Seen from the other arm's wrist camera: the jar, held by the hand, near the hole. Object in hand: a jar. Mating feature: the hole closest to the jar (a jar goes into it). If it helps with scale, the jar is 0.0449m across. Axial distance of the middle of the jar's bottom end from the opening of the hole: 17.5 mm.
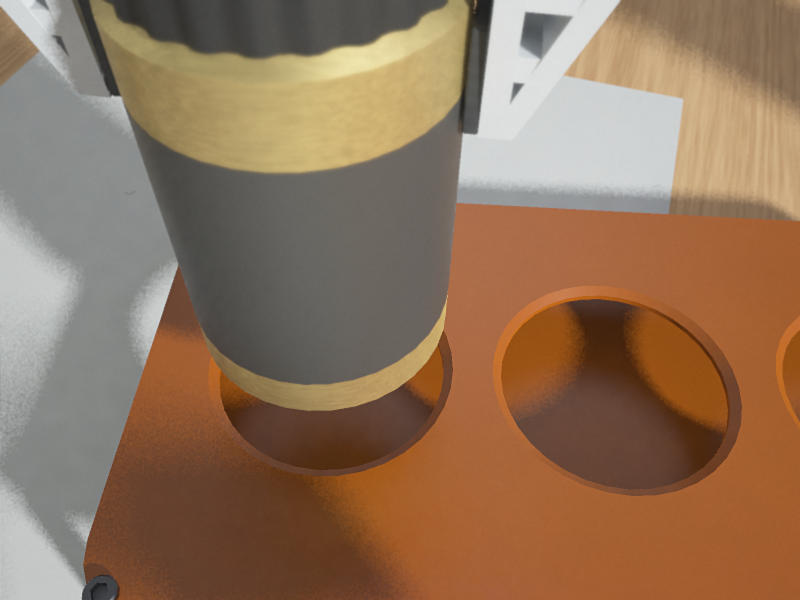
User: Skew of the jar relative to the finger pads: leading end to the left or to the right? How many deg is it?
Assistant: 0°

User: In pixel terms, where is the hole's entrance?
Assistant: x=331, y=363

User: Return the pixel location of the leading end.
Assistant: x=325, y=311

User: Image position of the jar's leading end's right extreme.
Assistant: x=432, y=299

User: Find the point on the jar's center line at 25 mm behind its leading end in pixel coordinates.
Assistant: x=314, y=217

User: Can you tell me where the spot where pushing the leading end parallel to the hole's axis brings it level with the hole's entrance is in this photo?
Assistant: x=331, y=363

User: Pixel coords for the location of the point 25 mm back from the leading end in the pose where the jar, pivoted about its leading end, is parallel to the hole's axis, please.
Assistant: x=315, y=217

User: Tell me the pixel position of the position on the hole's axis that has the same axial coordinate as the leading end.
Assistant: x=325, y=311
